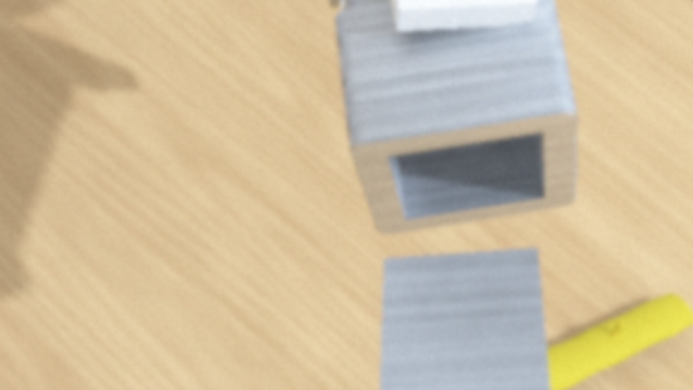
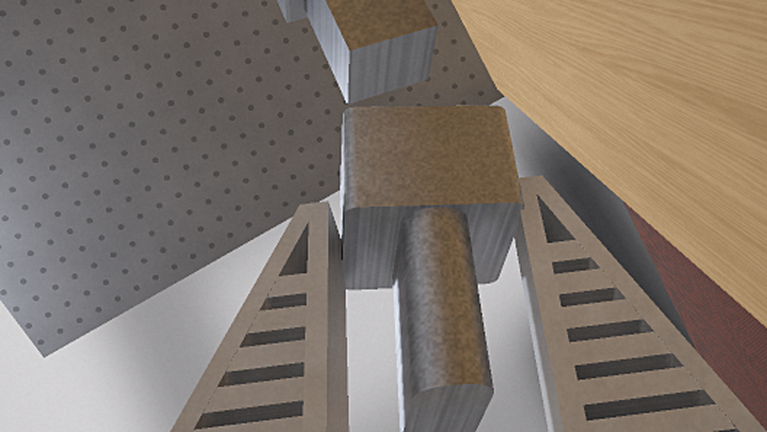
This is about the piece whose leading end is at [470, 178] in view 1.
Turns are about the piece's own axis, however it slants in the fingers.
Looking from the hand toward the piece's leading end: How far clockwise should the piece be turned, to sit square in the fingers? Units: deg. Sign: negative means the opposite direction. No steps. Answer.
-10.2
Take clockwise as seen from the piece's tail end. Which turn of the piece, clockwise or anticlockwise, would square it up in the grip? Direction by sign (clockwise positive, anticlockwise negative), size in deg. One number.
-10.2
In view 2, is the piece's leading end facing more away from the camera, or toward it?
away
